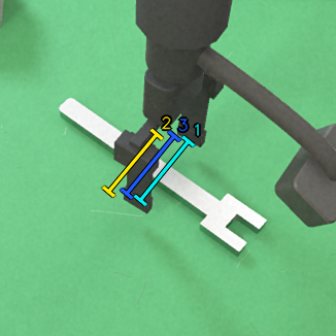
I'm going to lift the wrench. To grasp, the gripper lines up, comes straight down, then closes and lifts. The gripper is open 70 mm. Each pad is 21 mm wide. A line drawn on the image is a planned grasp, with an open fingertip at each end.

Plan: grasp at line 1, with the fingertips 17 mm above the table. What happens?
The fingers miss it, and close on air.
